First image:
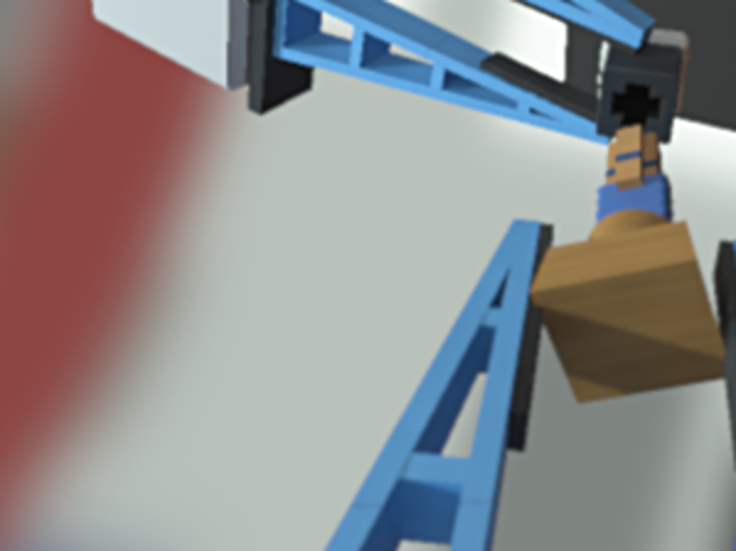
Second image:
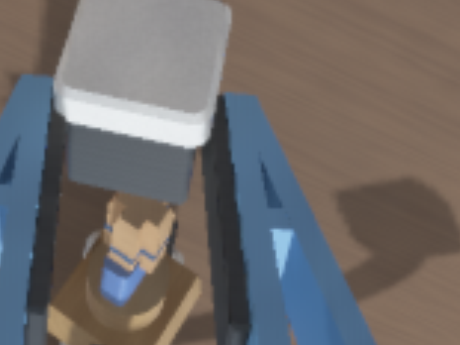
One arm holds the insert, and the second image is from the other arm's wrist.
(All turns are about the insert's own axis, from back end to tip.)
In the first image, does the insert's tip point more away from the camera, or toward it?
Away
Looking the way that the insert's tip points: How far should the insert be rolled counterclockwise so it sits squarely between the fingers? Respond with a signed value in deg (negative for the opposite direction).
-21
